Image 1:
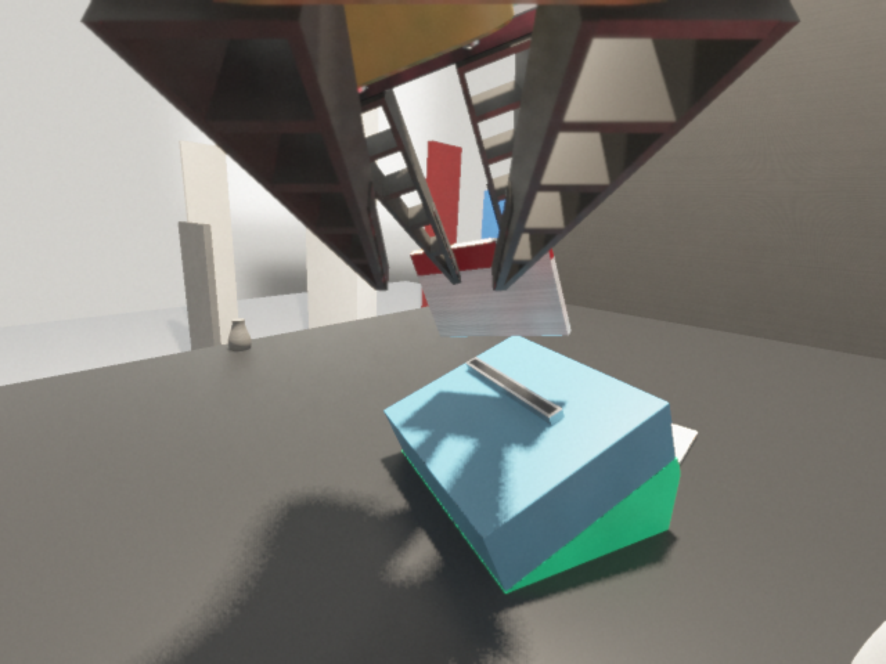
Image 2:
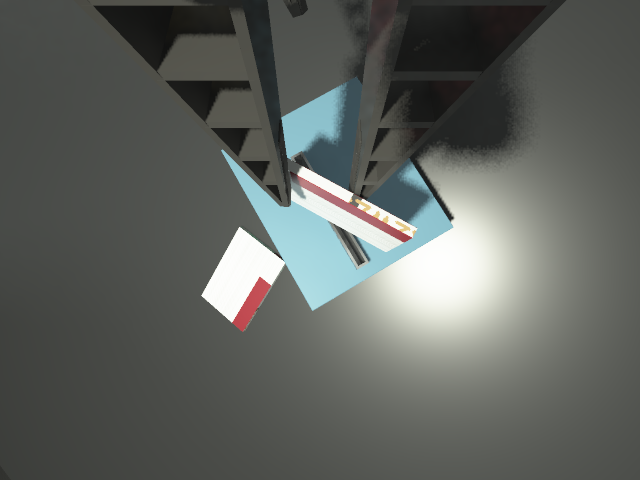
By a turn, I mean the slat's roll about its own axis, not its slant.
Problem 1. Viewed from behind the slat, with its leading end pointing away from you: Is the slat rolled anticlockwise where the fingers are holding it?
No
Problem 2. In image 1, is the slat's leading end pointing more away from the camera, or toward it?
Away
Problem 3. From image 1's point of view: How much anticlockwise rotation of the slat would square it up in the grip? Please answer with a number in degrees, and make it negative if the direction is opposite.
29
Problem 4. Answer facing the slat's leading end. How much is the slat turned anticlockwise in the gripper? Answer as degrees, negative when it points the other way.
29
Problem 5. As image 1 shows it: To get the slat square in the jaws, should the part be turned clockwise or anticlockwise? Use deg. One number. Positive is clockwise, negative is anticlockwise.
-29
